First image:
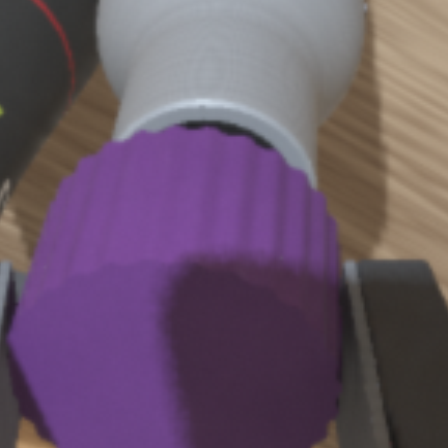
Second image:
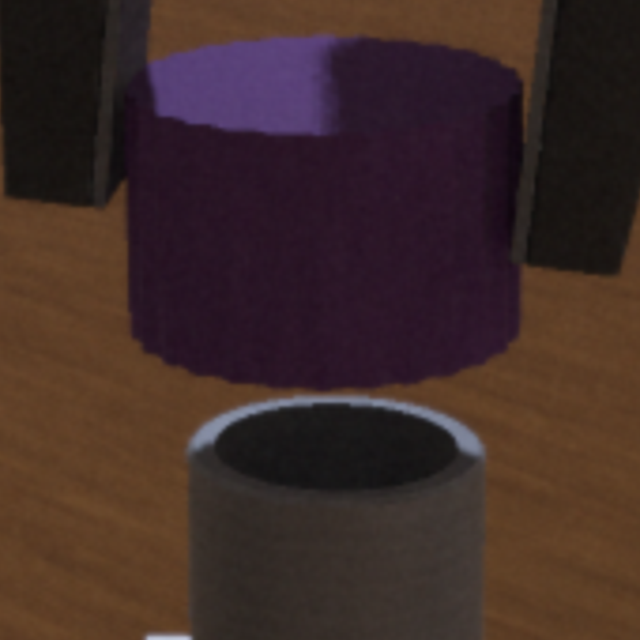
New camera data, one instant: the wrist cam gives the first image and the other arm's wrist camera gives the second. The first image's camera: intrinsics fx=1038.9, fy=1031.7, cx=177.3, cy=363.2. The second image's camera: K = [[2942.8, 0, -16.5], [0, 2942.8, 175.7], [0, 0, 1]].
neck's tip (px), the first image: (208, 196)
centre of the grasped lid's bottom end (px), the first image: (191, 252)
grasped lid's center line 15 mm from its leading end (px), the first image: (176, 356)
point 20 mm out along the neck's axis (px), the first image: (192, 319)
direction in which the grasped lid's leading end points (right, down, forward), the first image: [0.10, -0.71, 0.70]
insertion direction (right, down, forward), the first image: [0.10, -0.70, 0.70]
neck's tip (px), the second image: (335, 445)
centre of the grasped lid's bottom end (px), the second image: (323, 323)
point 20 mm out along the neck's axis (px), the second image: (336, 199)
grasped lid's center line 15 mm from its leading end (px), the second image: (322, 135)
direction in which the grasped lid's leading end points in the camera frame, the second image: [0.04, 0.96, 0.28]
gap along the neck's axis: 10 mm
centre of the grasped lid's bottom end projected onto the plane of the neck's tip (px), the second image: (323, 444)
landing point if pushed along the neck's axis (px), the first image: (199, 195)
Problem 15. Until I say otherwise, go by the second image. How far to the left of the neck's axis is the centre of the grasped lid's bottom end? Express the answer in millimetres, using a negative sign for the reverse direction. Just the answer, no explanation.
1
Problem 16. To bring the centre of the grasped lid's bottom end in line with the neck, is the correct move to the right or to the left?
right
